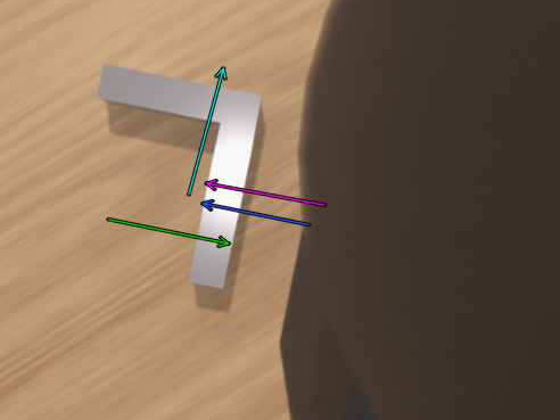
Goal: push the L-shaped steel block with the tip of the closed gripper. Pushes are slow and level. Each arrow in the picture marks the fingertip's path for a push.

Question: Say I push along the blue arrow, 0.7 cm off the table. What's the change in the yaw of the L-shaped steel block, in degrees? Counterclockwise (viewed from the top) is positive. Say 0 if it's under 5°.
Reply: -15
